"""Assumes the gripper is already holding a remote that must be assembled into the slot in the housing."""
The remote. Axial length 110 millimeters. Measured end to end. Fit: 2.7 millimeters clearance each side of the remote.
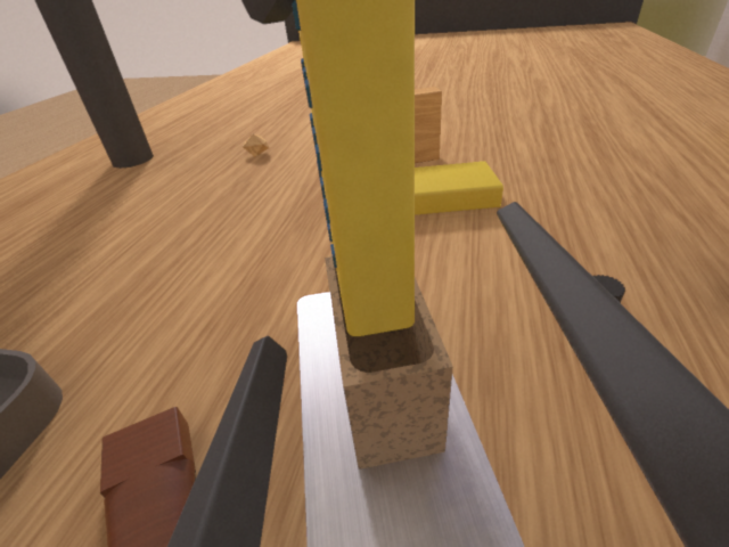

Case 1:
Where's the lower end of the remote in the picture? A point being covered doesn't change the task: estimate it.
(367, 276)
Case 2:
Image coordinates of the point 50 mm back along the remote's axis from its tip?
(350, 90)
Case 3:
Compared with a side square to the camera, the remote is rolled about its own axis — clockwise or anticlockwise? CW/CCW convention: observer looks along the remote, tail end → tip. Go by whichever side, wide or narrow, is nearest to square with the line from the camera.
anticlockwise
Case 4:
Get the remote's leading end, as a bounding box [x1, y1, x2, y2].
[331, 232, 417, 338]
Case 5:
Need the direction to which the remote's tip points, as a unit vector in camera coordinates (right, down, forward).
[0.08, 0.78, 0.62]
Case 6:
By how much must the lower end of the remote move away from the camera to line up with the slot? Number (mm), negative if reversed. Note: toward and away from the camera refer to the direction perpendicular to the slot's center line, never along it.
0
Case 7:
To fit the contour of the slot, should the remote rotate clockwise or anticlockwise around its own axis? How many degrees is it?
0°
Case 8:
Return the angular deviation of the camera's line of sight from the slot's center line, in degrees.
48°
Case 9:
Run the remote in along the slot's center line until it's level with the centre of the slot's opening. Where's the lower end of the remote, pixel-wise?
(370, 302)
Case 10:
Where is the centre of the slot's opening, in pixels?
(377, 302)
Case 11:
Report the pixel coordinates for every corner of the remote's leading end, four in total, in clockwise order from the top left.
(331, 239), (381, 232), (417, 327), (348, 338)
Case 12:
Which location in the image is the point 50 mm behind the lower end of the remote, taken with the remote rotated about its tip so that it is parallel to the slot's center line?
(350, 90)
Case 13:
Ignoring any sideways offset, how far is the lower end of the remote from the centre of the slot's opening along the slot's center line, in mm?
10 mm
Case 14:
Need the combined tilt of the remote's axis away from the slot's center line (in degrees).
0°
